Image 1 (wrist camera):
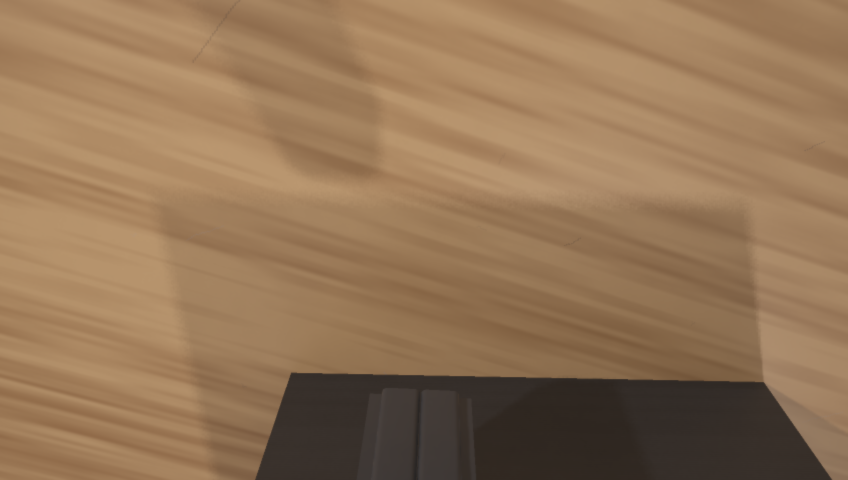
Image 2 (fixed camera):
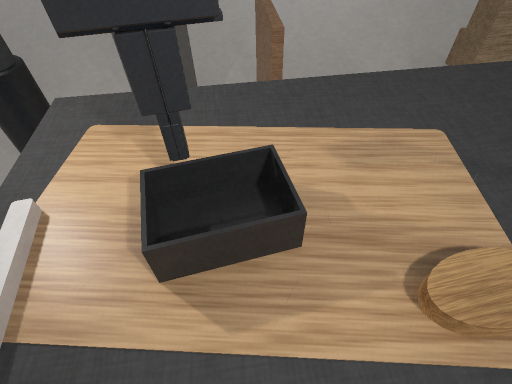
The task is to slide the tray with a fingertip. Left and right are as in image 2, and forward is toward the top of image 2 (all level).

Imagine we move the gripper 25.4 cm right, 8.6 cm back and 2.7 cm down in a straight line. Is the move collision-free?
No.
